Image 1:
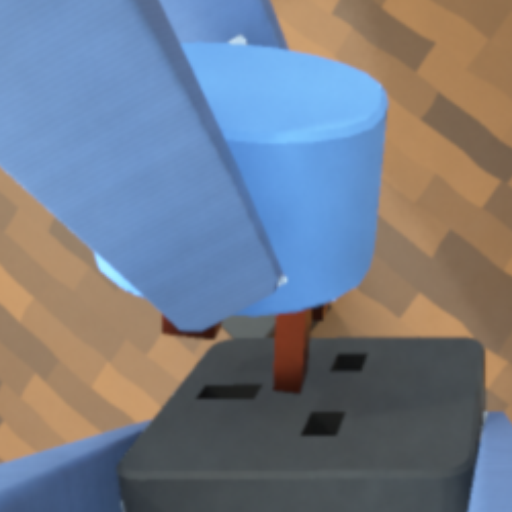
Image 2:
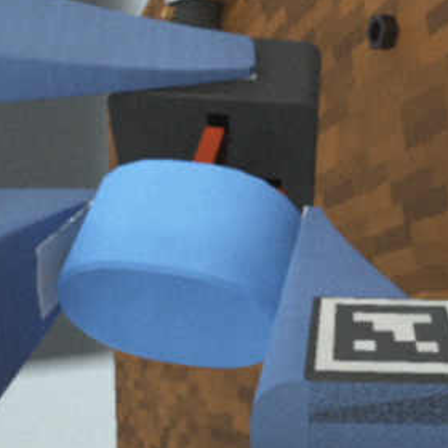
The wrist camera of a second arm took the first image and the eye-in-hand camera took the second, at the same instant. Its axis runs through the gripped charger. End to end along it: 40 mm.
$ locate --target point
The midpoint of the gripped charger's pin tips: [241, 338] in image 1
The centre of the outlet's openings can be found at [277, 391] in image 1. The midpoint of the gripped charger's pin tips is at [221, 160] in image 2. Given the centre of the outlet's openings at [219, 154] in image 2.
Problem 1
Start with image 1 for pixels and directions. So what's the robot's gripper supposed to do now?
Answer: Tilt the gripped charger's tail end 7 deg to the left and 9 deg further from the camera, pivoting on its leading end. Twist it 3 deg clockwise, as seen from its tail end. Move the gripped charger 4 mm to the right and 3 mm nearer to the camera. Then guide it straight in.
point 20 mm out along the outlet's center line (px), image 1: [263, 270]
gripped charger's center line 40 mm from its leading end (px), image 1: [246, 84]
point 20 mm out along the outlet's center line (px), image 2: [206, 213]
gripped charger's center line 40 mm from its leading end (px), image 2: [169, 321]
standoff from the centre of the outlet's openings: 8 mm
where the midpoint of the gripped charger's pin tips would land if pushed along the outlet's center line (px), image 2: [226, 137]
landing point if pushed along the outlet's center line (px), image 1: [247, 386]
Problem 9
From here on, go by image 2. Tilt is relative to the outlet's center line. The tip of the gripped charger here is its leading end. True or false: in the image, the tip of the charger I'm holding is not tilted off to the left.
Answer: True
